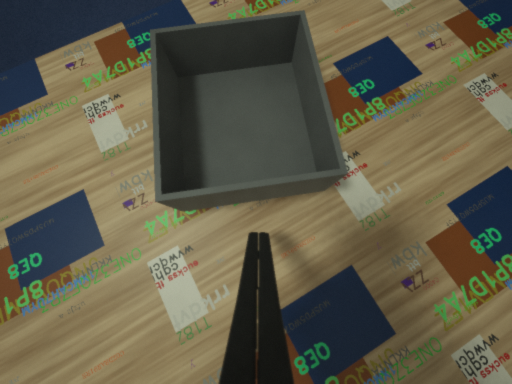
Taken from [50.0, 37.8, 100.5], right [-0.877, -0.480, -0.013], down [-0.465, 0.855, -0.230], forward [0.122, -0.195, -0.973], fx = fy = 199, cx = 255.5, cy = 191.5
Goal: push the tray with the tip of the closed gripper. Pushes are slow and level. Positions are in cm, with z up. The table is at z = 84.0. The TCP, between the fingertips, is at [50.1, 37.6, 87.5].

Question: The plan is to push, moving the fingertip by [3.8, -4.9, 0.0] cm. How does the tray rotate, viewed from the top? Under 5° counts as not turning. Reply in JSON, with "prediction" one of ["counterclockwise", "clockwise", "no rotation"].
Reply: {"prediction": "no rotation"}

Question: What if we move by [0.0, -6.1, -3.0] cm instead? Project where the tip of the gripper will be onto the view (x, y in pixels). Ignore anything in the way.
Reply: [293, 170]

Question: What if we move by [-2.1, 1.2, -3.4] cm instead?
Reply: [275, 263]
